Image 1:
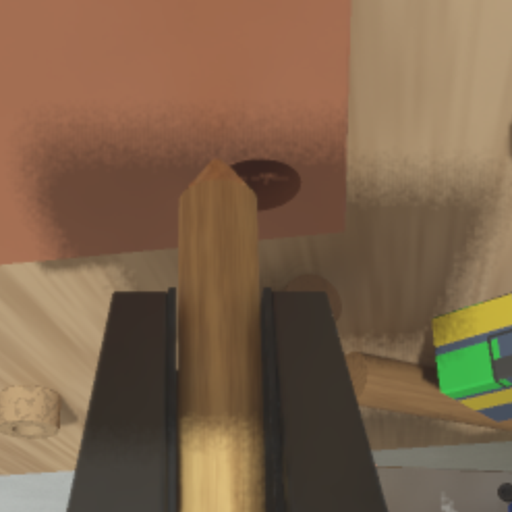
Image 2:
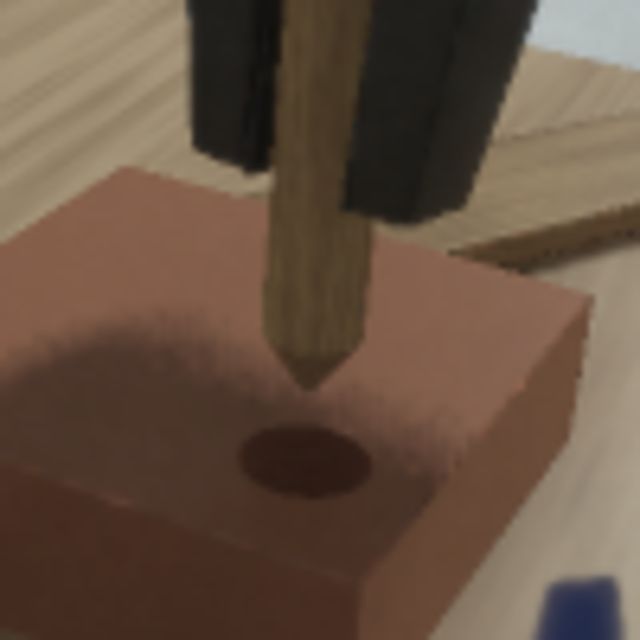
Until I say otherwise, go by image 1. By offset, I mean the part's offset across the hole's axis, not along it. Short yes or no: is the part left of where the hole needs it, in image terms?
Yes
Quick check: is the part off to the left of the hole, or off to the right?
It's off to the left.
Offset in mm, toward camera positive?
8.2 mm
